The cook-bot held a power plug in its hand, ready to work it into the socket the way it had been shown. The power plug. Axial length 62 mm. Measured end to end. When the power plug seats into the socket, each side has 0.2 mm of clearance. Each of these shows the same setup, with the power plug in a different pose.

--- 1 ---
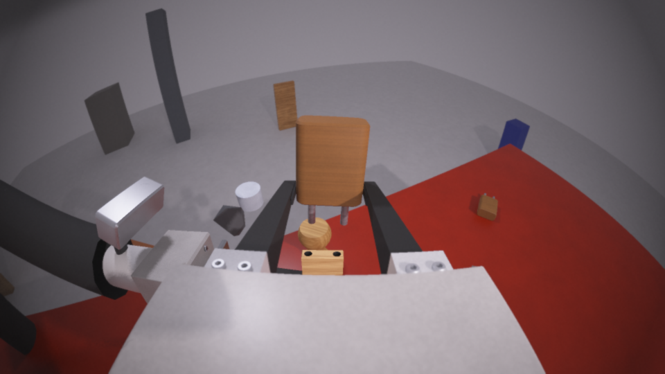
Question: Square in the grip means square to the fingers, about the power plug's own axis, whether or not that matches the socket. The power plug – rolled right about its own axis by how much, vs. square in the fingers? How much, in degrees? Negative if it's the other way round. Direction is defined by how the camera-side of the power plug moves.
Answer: 0
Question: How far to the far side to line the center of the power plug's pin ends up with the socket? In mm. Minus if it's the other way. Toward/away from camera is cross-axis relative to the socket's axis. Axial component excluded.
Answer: 3.7
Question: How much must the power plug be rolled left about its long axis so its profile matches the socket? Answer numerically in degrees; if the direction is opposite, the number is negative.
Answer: 0
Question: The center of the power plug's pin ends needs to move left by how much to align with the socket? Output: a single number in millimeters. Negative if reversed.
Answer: 3.2
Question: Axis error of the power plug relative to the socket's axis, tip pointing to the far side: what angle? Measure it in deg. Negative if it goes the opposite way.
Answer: 3
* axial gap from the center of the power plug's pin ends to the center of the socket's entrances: 26.6 mm

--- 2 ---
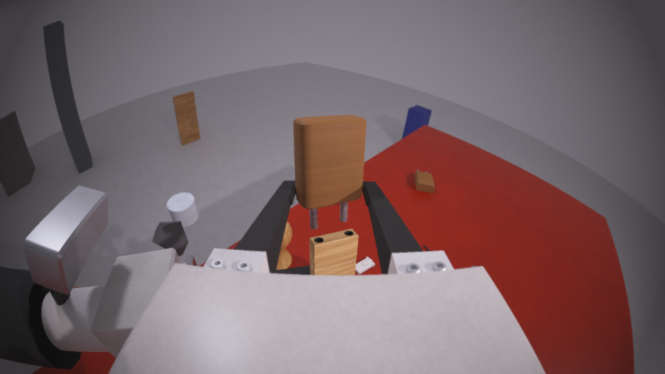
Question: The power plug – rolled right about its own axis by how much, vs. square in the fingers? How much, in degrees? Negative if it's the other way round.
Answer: 25
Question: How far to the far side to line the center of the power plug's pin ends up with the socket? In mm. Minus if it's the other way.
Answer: -6.2
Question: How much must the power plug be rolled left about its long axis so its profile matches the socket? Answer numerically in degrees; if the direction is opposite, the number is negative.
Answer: 1
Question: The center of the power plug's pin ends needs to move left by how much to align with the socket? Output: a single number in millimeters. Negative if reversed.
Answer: -3.2
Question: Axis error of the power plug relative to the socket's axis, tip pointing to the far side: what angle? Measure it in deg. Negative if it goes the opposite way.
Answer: 2
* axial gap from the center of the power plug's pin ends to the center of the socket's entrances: 4.6 mm

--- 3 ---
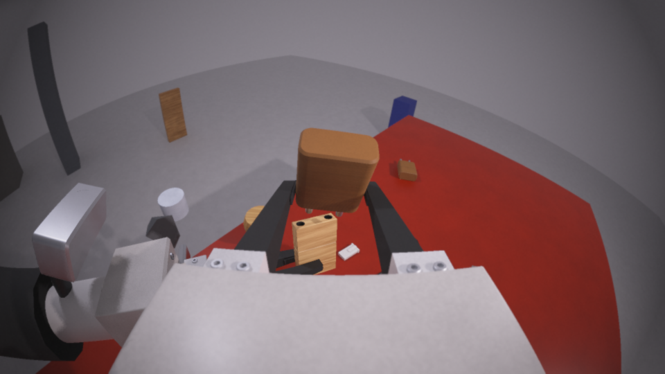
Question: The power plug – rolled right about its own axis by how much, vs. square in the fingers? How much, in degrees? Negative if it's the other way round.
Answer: -2
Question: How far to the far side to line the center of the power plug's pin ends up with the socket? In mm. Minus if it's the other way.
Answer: -2.5
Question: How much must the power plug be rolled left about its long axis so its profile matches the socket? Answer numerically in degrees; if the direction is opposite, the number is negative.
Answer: -27
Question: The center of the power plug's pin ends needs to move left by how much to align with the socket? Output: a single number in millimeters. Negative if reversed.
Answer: 5.8
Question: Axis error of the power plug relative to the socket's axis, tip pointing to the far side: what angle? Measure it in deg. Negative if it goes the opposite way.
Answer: 30
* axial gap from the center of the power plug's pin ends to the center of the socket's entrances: 4.1 mm

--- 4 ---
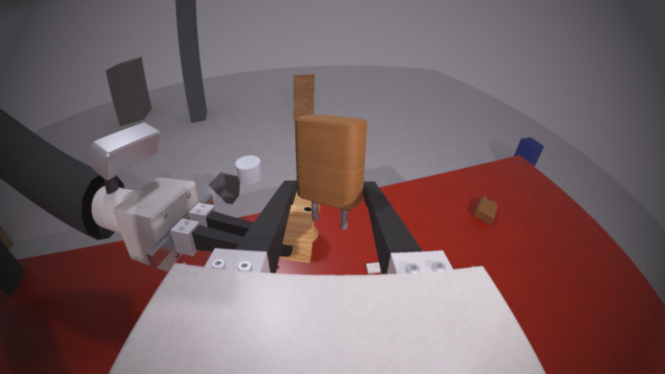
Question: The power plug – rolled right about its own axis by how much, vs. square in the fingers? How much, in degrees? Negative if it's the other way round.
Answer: -28
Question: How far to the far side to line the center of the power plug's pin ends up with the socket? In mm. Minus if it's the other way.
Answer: 19.5
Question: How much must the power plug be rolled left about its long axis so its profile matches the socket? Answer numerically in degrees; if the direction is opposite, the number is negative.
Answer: -23
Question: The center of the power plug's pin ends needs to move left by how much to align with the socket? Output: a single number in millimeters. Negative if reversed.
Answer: 22.5
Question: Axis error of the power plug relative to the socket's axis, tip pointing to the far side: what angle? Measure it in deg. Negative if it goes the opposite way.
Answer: -1
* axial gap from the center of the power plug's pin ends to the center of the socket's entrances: 1.7 mm

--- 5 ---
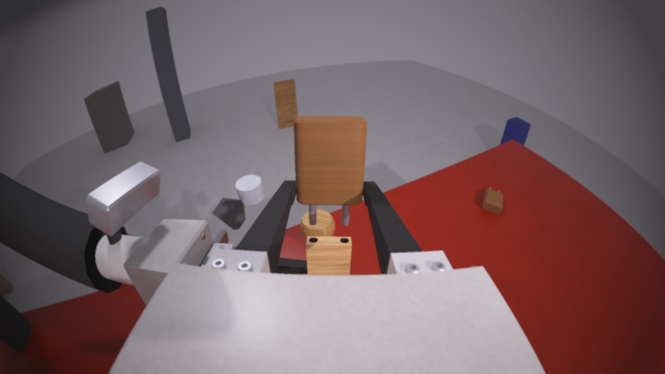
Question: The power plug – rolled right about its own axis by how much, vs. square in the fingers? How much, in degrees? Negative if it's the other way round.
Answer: 0
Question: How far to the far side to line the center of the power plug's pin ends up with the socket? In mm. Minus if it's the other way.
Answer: 0.0
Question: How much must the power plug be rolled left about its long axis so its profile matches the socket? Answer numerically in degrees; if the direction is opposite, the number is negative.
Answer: 0
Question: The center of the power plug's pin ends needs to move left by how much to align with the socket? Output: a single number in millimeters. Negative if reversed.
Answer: 0.0
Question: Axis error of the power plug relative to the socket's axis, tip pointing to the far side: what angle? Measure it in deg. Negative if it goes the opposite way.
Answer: 0
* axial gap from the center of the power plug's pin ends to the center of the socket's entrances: 11.8 mm

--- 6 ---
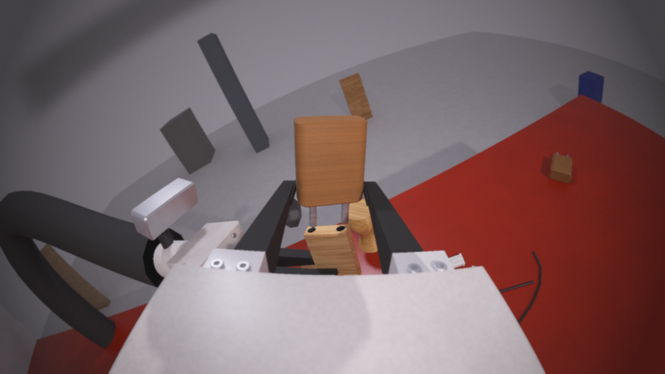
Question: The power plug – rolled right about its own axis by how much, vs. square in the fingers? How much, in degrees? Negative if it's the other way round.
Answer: 14
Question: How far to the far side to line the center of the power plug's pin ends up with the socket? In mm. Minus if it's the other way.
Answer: 2.9
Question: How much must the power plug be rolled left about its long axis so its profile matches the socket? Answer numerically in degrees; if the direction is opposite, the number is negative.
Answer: 29
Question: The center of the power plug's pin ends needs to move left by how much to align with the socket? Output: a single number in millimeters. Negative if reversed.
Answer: 2.8
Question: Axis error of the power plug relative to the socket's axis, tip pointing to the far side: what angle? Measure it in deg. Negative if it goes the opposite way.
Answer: 3
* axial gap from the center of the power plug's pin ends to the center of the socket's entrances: 4.6 mm

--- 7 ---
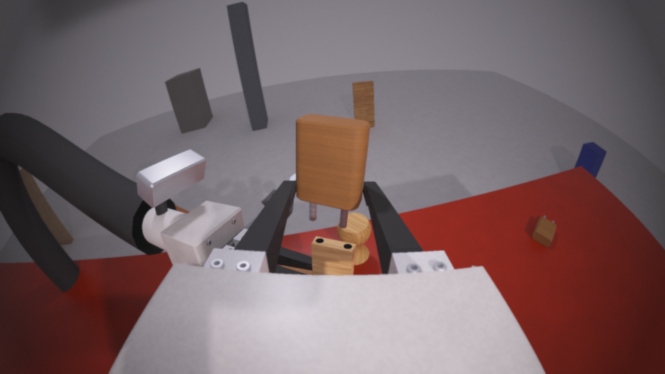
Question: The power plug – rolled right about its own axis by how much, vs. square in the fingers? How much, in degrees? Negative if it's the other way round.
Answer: -18
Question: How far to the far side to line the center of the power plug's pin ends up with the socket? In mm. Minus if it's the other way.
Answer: 3.8
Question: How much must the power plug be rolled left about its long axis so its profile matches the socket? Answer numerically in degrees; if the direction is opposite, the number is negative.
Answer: 0
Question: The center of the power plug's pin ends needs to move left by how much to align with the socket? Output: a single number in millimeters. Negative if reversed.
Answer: -3.9
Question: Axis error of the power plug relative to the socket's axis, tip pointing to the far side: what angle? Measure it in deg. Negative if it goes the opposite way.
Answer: 4
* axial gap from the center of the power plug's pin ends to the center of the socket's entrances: 18.0 mm

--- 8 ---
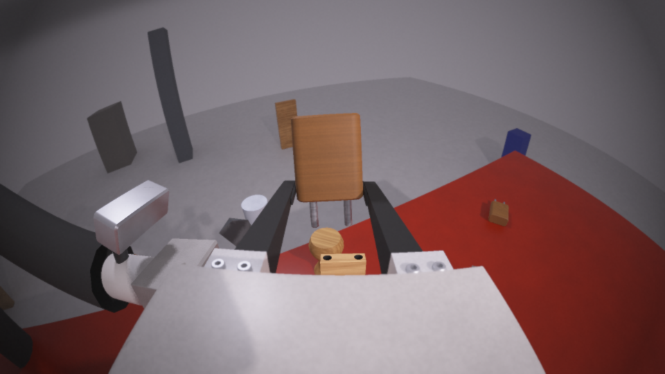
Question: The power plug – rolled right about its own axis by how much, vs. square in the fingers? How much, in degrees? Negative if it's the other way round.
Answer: 0
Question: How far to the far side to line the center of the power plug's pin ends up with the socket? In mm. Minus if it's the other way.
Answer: -0.5
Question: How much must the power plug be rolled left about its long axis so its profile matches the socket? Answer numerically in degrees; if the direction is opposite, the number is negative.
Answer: 0
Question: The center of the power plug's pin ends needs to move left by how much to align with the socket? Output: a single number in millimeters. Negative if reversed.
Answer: -6.6
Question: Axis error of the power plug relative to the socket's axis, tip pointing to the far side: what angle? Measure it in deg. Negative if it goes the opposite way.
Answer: -7
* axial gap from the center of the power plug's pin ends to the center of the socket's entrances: 21.8 mm
